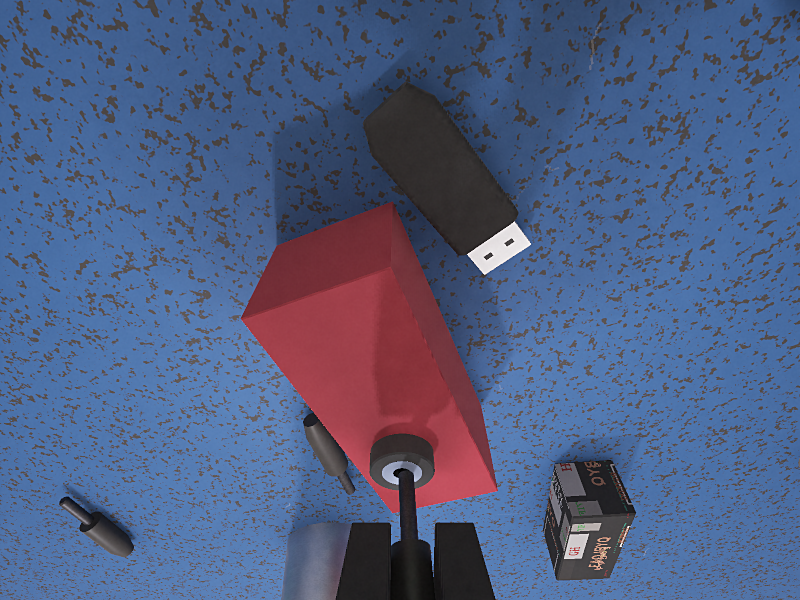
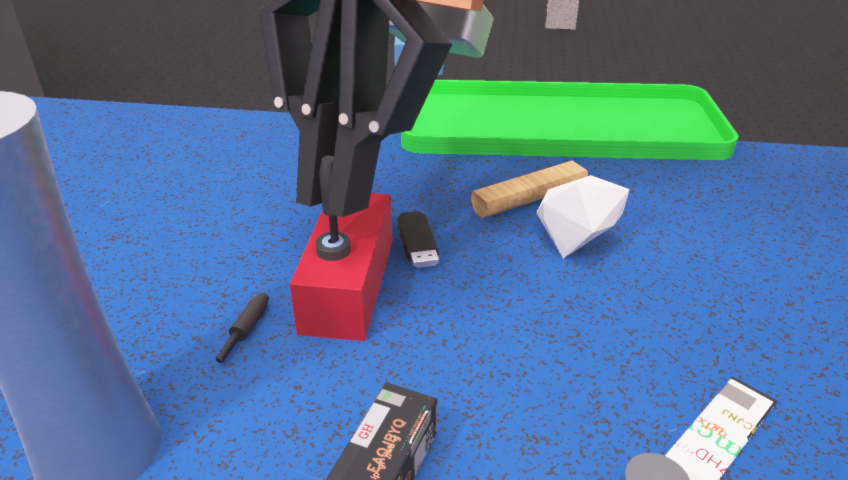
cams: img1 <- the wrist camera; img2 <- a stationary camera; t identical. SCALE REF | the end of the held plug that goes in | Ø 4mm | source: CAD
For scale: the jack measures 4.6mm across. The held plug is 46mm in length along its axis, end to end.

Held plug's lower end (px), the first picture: (405, 472)
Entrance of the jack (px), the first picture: (402, 473)
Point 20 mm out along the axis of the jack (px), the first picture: (402, 556)
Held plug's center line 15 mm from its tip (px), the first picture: (409, 534)
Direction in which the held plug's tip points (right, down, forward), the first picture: [-0.04, -0.61, 0.79]
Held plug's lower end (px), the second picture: (334, 240)
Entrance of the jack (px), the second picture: (332, 240)
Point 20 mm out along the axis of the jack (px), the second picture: (329, 206)
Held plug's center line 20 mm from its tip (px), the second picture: (332, 207)
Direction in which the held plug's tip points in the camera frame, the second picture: [-0.02, 0.78, 0.63]
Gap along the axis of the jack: 0 mm
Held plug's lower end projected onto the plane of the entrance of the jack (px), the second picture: (334, 241)
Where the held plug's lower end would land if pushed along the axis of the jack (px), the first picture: (405, 472)
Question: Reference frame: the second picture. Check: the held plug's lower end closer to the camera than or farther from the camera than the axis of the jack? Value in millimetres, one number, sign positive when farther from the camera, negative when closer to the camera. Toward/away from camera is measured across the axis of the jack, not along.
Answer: 0
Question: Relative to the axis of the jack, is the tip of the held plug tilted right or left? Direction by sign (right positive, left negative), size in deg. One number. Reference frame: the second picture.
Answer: -1
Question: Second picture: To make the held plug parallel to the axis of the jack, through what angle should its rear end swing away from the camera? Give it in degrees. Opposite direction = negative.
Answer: 3
